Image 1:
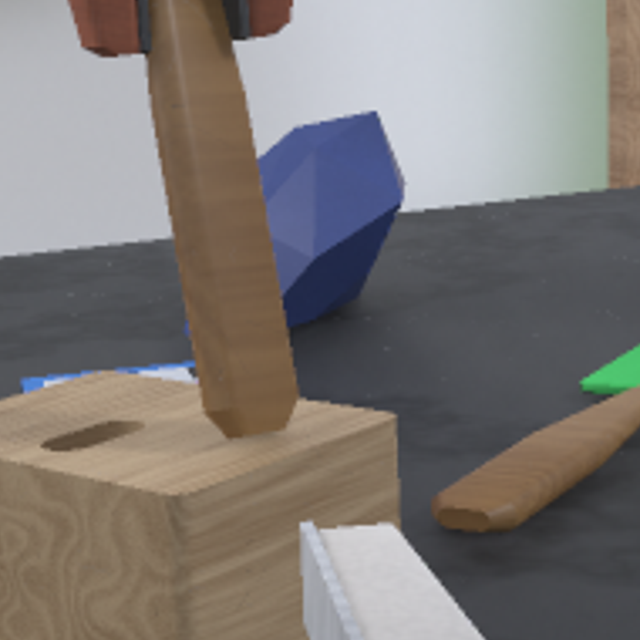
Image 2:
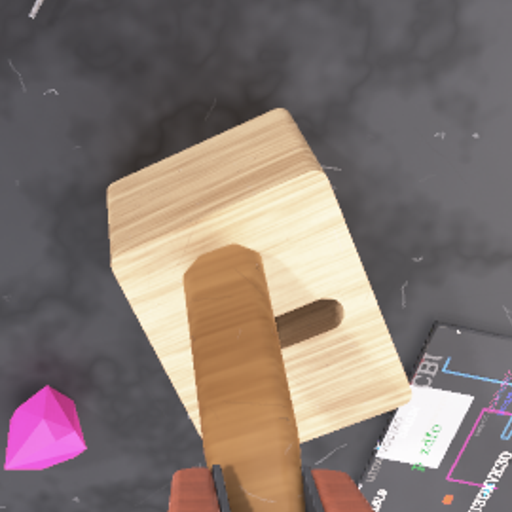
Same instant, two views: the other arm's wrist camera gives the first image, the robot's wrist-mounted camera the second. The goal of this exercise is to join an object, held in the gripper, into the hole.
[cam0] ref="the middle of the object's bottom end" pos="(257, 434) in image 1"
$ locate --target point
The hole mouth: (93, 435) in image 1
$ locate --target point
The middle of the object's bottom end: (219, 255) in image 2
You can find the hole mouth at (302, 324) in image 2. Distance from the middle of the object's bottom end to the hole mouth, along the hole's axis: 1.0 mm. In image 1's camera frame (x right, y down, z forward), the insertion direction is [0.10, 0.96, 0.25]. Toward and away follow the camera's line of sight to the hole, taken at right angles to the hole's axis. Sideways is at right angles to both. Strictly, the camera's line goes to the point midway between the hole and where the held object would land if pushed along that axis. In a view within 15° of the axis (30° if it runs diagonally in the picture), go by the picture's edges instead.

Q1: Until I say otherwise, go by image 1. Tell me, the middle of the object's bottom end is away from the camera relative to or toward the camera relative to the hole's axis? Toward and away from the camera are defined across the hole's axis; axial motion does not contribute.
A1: toward

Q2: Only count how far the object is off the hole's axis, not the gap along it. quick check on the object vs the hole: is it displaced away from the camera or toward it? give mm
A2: toward the camera, 9.4 mm

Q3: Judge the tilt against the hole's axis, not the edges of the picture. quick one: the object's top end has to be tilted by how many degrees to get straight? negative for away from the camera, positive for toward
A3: +15°

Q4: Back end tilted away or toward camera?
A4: away

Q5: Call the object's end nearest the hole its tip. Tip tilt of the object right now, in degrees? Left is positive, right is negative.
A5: -6°

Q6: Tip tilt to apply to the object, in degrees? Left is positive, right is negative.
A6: +6°

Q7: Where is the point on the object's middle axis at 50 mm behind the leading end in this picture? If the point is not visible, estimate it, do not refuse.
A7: (192, 68)

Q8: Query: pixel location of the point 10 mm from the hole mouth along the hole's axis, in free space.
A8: (87, 366)

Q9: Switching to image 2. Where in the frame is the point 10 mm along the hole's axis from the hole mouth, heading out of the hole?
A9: (312, 350)

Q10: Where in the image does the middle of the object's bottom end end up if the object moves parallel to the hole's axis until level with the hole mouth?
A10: (219, 253)

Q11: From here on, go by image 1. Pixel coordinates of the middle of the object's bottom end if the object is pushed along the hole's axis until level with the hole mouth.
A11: (257, 441)

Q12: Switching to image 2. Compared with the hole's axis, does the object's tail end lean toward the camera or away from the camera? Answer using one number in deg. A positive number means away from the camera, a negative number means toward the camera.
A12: 15

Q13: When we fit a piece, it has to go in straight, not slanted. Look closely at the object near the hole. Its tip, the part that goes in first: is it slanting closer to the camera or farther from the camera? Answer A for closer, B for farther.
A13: A

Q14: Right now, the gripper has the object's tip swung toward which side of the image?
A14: Right

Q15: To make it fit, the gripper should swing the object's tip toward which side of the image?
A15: Left
